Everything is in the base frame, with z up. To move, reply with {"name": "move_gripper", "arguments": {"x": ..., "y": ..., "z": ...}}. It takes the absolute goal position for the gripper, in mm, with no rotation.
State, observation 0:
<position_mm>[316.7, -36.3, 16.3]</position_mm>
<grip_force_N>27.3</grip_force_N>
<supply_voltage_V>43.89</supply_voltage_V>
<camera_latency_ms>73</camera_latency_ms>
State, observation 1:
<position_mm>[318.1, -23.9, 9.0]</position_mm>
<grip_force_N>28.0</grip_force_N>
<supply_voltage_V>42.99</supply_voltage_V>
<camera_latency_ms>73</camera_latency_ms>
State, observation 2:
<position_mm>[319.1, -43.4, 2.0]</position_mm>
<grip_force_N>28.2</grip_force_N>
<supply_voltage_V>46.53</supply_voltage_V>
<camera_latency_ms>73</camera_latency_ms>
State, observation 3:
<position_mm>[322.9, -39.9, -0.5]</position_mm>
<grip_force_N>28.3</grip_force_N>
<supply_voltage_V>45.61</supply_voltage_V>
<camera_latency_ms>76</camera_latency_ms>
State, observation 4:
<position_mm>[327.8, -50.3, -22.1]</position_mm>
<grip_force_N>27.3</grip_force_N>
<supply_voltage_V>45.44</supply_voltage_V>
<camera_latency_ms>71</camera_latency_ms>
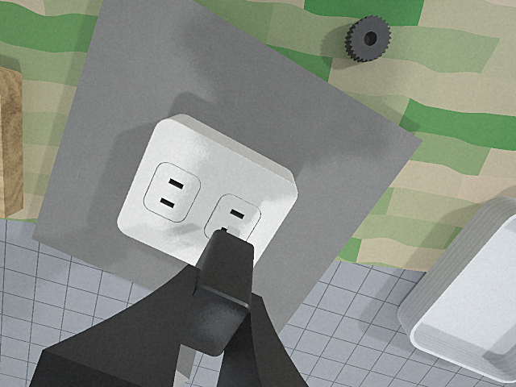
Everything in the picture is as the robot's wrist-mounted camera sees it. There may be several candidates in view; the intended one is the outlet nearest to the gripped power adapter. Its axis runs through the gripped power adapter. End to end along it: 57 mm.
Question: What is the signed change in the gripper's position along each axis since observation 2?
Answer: [8.7, -6.9, -24.1]
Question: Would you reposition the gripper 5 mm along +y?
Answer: {"name": "move_gripper", "arguments": {"x": 327.8, "y": -45.3, "z": -22.1}}
